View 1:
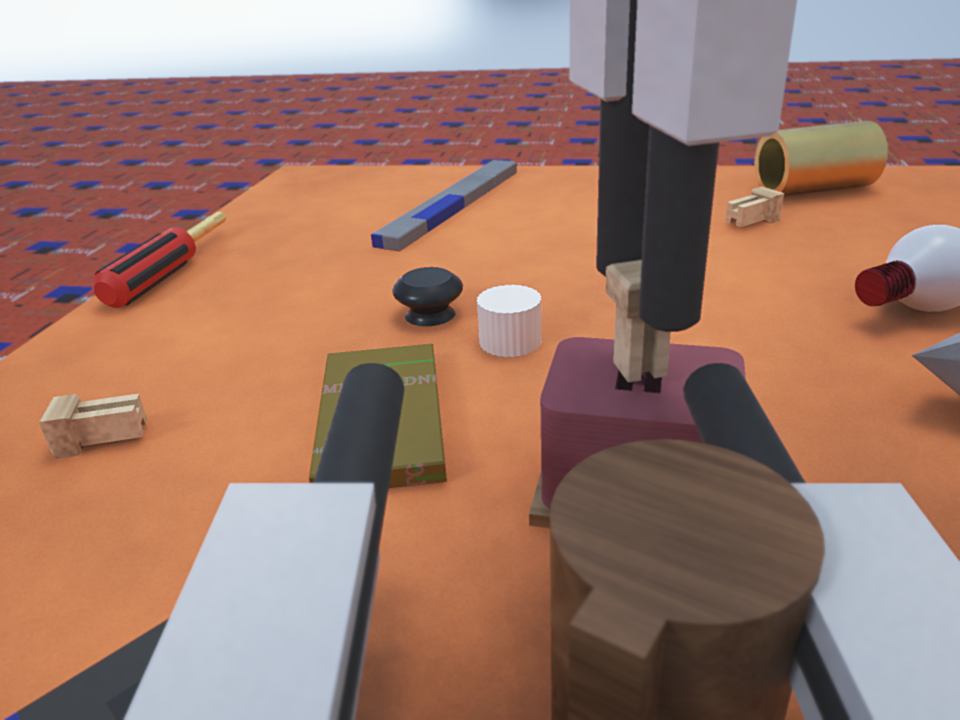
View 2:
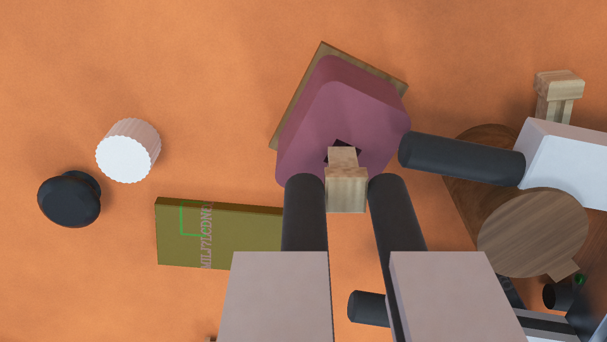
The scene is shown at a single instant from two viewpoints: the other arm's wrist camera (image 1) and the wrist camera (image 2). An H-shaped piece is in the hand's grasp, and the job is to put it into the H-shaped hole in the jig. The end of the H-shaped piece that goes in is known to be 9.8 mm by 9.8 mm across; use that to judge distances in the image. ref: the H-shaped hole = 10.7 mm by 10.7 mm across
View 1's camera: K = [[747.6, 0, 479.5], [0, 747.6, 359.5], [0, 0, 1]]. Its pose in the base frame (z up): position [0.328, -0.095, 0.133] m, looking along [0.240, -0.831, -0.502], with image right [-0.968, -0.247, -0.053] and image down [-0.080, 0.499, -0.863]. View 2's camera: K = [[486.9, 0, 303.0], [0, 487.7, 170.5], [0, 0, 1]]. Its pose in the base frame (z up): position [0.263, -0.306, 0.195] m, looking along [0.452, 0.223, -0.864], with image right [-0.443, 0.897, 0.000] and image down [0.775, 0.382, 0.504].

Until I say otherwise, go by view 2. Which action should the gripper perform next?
Twist the H-shaped piece 26.3° clockwise, as seen from its back end. Shift the H-shaped piece 0.7 mm to the right. Then guide it straight in.
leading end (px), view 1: (639, 368)
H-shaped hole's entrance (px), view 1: (639, 379)
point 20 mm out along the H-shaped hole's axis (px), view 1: (643, 306)
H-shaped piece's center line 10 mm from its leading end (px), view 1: (642, 332)
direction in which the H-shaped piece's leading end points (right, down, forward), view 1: [0.05, 0.86, 0.50]
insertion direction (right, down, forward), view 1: [0.05, 0.86, 0.50]
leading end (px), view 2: (340, 158)
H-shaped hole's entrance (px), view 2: (342, 155)
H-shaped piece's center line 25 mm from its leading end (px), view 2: (346, 195)
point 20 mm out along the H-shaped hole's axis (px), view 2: (346, 184)
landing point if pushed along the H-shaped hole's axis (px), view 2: (340, 155)
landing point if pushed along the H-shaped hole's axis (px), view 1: (639, 378)
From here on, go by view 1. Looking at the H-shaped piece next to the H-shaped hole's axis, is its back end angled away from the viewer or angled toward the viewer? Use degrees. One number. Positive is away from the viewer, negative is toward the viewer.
0.0
